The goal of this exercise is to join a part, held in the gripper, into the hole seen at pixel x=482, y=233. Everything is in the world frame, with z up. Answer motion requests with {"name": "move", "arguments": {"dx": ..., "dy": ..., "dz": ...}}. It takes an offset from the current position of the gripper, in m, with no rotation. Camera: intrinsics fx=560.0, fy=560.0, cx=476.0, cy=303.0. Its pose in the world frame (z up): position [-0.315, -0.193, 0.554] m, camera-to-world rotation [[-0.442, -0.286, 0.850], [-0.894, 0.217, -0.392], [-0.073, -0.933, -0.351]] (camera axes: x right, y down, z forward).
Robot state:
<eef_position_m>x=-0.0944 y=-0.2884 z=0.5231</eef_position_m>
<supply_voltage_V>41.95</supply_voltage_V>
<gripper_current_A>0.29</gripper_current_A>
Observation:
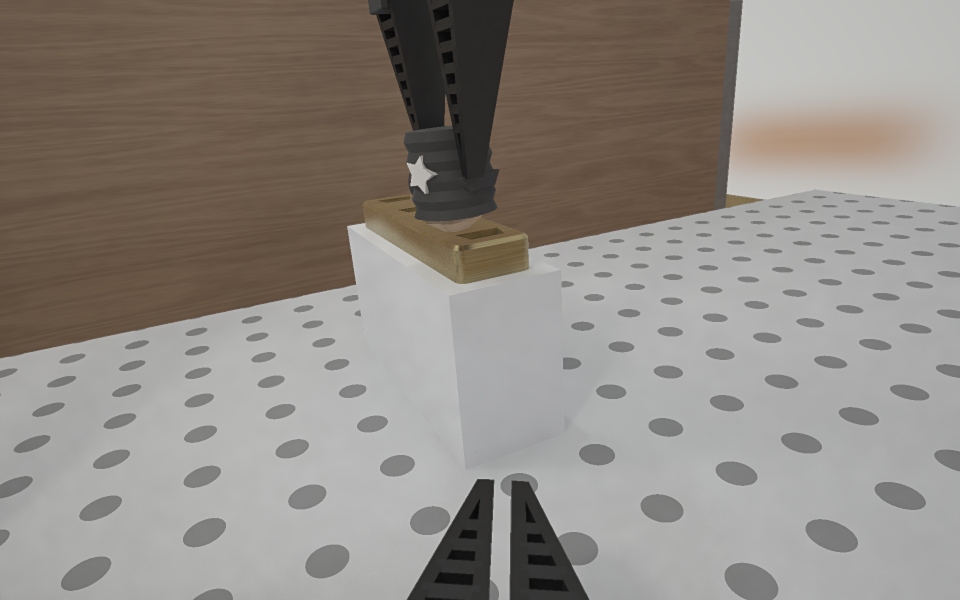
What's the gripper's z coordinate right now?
0.5231
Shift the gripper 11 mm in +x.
{"name": "move", "arguments": {"dx": 0.0110, "dy": 0.0000, "dz": 0.0000}}
